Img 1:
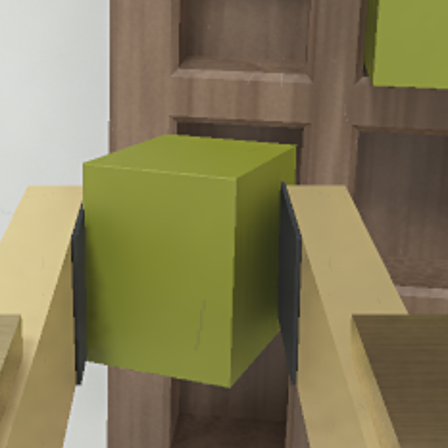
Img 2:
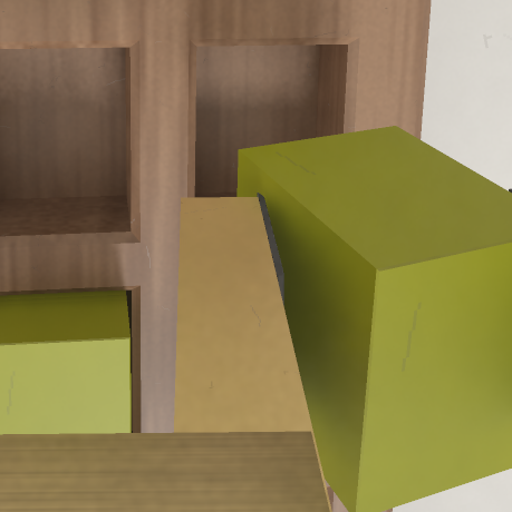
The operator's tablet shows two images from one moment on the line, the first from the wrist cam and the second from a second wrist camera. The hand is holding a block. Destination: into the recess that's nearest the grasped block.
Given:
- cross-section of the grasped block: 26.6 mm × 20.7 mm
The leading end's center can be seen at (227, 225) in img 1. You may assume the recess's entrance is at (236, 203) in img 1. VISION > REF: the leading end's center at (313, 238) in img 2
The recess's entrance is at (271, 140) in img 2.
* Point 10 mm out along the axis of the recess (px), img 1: (232, 221)

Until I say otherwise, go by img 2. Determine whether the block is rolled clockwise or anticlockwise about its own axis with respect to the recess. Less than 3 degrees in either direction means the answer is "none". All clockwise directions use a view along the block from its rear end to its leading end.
none
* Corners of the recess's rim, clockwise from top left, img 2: (197, 48), (350, 46), (340, 227), (195, 232)

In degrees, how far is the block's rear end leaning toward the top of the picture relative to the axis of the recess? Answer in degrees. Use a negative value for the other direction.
-5

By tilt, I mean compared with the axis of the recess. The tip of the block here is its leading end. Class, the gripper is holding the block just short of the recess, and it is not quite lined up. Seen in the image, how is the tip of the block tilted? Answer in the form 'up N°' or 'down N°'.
up 5°

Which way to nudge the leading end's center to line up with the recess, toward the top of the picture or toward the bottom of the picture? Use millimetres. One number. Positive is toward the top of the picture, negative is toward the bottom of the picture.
4.5
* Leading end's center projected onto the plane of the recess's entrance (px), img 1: (238, 179)
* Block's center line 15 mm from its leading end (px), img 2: (384, 304)
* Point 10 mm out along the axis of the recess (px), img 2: (287, 162)
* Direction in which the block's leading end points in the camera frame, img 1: [0.37, -0.14, 0.92]
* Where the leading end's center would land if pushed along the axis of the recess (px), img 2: (269, 169)

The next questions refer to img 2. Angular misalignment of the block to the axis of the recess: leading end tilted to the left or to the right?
Left

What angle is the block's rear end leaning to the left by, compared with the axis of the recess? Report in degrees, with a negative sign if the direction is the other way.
-15
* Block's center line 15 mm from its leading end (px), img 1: (191, 249)
